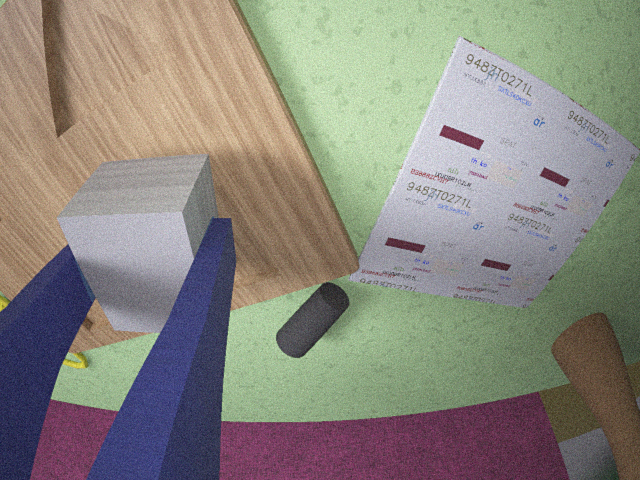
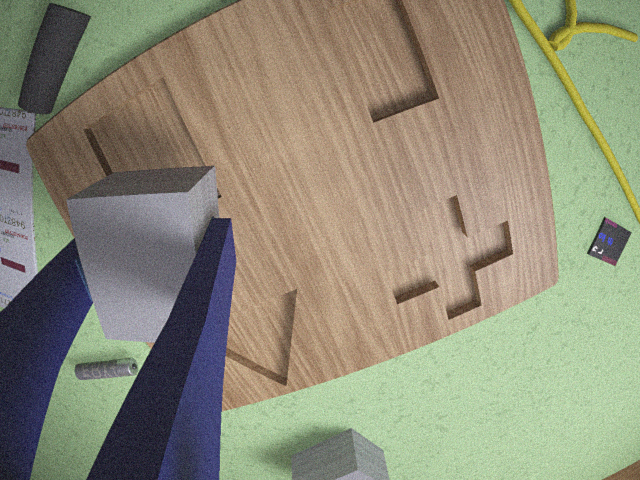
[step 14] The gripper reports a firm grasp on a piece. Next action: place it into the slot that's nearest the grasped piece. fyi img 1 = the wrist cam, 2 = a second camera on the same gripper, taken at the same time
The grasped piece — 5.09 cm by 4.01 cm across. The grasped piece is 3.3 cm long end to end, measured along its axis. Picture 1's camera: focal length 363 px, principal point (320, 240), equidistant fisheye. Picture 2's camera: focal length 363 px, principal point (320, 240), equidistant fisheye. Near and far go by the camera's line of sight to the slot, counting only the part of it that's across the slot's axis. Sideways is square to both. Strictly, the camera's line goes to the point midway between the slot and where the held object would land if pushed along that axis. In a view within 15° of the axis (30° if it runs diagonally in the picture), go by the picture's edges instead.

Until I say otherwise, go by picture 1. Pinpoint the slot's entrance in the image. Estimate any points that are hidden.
(212, 249)
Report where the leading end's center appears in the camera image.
(167, 218)
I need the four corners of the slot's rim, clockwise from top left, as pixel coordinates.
(141, 221), (222, 183), (281, 274), (206, 298)
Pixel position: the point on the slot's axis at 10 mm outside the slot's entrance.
(208, 264)
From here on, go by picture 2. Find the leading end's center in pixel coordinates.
(170, 234)
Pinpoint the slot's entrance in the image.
(148, 161)
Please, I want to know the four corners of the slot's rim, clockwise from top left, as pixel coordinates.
(83, 129), (163, 77), (221, 196), (140, 237)
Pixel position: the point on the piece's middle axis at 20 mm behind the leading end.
(152, 257)
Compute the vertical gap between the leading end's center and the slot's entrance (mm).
13.0
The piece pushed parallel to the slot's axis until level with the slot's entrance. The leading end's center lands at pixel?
(180, 221)
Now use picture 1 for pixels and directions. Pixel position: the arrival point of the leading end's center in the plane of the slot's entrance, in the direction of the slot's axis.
(176, 199)
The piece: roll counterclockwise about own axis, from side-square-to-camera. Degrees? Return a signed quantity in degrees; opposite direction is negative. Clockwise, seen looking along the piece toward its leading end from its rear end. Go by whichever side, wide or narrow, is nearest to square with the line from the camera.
34
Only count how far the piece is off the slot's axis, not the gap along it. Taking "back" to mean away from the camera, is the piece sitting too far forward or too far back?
too far forward
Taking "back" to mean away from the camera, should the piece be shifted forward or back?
back
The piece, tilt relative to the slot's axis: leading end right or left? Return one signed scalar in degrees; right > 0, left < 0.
0
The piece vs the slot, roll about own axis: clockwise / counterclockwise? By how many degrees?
23° clockwise
